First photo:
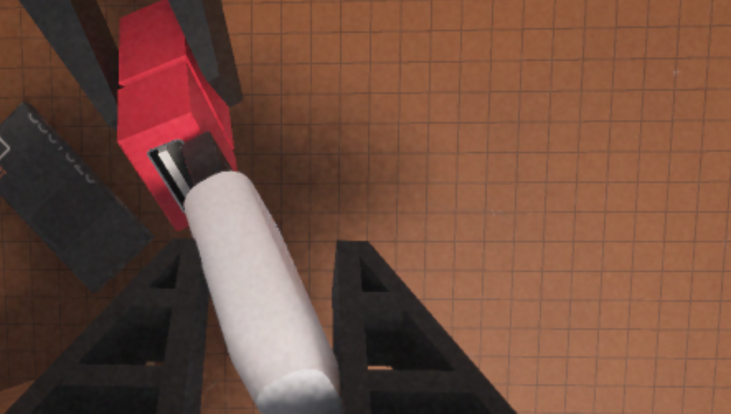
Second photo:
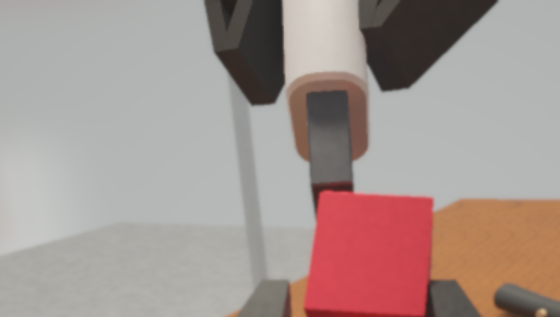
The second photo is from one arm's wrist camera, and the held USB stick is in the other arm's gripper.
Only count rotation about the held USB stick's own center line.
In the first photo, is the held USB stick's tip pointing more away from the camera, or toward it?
Away
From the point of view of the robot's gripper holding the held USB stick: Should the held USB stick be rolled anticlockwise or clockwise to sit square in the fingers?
Clockwise
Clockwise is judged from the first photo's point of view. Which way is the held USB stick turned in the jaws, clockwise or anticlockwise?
Anticlockwise
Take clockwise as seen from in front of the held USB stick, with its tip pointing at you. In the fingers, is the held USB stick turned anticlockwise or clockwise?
Clockwise
